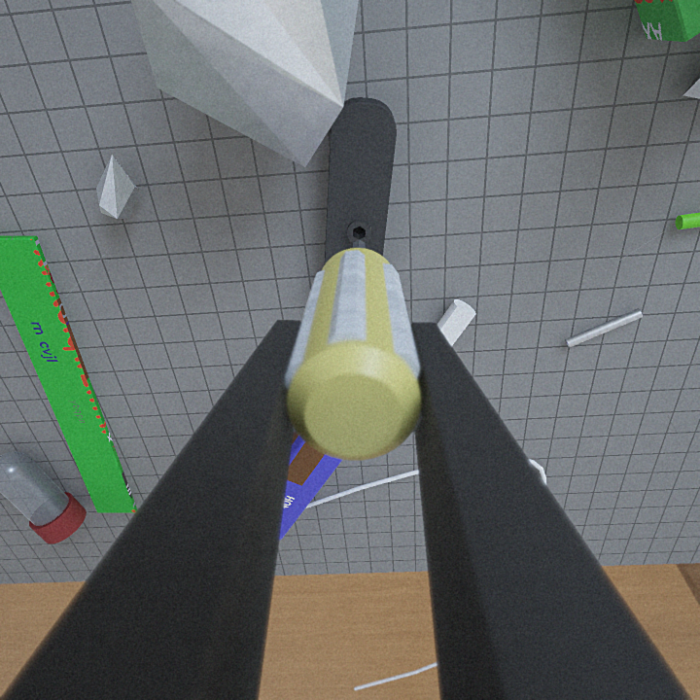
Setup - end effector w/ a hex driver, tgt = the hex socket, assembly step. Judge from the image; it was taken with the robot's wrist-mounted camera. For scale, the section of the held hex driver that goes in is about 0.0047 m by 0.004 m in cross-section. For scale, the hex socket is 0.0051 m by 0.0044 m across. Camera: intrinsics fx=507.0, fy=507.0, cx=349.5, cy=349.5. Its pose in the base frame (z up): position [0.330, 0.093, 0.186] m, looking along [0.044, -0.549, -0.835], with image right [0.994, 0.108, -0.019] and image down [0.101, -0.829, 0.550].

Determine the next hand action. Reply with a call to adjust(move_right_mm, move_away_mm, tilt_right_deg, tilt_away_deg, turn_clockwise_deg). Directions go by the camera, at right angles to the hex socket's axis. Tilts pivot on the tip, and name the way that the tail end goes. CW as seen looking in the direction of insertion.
adjust(0.0, -0.8, 0, 8, 4)
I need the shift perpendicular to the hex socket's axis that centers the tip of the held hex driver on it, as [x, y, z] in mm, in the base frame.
[-0.1, 0.8, 0.0]
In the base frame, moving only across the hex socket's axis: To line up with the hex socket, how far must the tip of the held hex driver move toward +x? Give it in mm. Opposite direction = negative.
-0.1
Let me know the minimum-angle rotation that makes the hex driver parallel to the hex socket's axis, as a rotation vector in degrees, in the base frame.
[8, 1, 0]
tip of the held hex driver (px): [358, 246]
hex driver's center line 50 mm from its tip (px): [357, 293]
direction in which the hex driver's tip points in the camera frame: [0.02, -0.42, 0.91]
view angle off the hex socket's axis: 20°
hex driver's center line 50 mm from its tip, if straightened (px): [358, 320]
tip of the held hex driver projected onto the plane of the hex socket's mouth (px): [359, 235]
